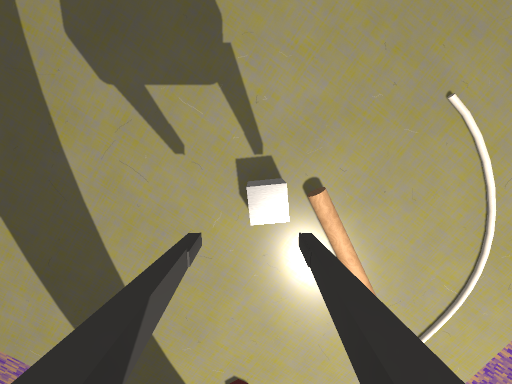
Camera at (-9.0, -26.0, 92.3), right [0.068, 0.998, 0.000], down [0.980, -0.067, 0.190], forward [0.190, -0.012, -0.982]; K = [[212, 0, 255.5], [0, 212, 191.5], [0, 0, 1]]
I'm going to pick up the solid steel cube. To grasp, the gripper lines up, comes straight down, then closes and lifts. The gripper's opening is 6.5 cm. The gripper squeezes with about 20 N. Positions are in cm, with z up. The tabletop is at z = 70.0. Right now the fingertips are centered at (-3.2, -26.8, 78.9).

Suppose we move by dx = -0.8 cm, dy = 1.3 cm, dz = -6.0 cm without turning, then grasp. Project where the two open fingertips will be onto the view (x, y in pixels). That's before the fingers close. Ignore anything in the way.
(230, 203) and (299, 203)

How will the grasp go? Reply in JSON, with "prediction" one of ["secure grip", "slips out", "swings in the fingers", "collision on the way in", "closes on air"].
{"prediction": "secure grip"}

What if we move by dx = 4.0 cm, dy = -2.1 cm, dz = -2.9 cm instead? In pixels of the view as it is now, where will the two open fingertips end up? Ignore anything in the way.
(191, 271) and (268, 271)

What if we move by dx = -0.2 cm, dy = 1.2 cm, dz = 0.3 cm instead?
(218, 236) and (317, 237)

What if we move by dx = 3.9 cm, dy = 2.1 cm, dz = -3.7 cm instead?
(241, 261) and (315, 261)

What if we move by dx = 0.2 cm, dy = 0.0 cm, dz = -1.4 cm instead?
(206, 233) and (294, 233)

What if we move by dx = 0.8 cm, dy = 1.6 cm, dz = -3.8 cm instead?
(233, 228) and (309, 228)

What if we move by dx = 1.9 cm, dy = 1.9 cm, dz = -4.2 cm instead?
(237, 238) and (310, 238)

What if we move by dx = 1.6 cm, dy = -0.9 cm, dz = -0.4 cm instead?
(193, 257) and (285, 258)

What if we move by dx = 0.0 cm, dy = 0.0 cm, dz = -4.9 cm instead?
(215, 216) and (287, 216)
